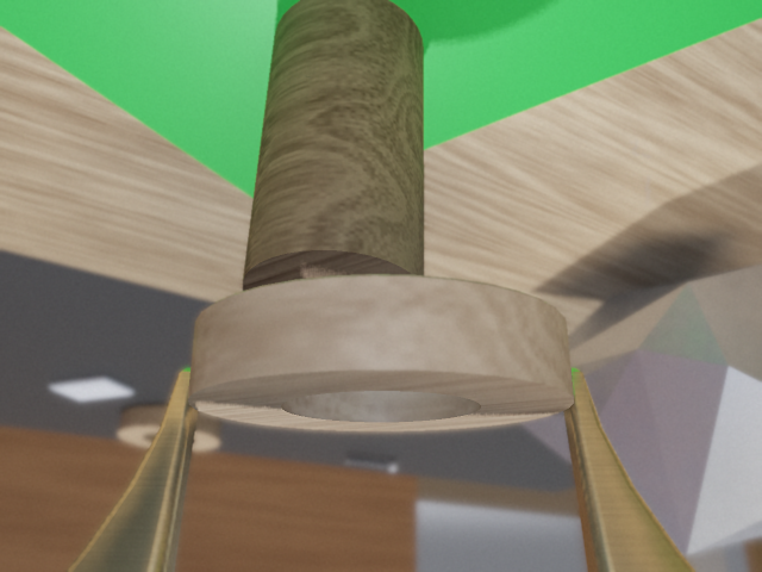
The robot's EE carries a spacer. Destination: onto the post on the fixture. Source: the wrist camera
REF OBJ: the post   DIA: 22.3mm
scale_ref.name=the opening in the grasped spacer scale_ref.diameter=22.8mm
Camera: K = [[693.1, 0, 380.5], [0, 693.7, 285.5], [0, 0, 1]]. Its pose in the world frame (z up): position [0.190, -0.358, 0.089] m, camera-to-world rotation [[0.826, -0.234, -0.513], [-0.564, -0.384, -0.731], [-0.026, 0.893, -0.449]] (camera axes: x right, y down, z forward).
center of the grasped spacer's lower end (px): (381, 334)
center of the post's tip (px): (333, 295)
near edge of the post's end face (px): (332, 250)
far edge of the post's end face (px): (334, 330)
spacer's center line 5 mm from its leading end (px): (381, 376)
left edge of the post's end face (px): (242, 290)
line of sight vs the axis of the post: 64.2 degrees
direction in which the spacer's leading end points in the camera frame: [0.00, -0.95, 0.32]
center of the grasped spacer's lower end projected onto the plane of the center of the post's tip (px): (382, 294)
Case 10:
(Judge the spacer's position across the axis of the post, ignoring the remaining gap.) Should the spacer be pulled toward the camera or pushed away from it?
pushed
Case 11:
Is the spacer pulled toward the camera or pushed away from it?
pulled
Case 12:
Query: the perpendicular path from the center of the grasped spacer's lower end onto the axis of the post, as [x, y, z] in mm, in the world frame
[-5.2, 2.9, 0.0]
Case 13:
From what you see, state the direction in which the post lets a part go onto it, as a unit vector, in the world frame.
[0.00, 0.00, -1.00]
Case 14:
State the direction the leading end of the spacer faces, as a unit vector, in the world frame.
[0.06, 0.13, -0.99]
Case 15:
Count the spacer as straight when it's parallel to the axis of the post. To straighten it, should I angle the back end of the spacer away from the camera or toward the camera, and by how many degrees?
Toward the camera, 7.8 degrees
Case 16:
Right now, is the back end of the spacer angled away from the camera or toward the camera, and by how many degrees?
Away from the camera, 7.8 degrees
